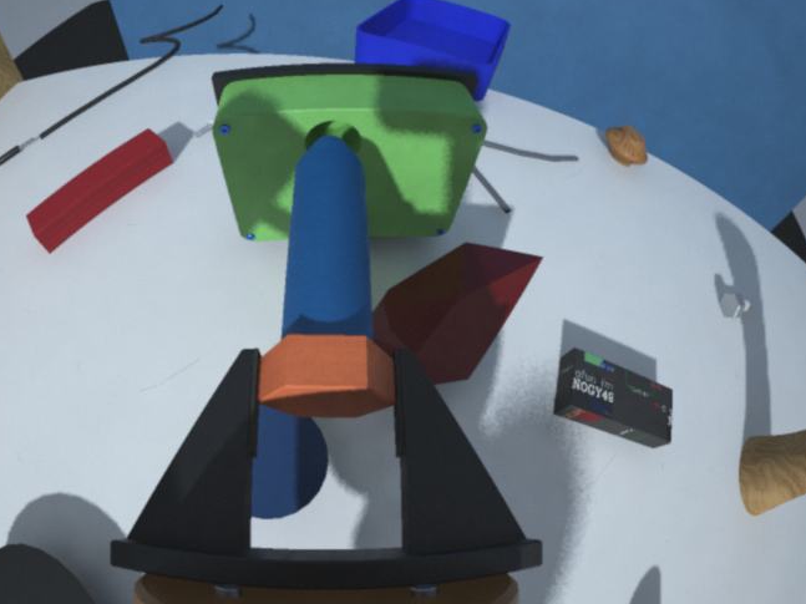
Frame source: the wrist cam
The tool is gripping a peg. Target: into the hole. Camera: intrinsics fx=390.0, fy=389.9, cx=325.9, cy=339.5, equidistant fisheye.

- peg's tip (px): [330, 147]
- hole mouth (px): [333, 143]
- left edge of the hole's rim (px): [304, 145]
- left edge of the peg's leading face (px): [314, 148]
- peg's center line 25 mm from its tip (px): [329, 198]
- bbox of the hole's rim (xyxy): [304, 120, 361, 163]
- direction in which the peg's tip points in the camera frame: [0.02, -0.92, 0.40]
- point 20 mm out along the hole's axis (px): [336, 175]
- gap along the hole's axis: 18 mm
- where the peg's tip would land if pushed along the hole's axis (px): [327, 120]
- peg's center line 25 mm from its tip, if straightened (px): [334, 197]
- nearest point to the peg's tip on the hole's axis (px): [335, 171]
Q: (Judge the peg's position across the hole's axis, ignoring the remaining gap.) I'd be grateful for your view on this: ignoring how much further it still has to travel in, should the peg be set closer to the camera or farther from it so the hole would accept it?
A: farther
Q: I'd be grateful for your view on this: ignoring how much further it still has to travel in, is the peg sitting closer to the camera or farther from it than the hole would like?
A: closer
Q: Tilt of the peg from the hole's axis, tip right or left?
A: right
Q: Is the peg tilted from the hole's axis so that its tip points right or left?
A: right
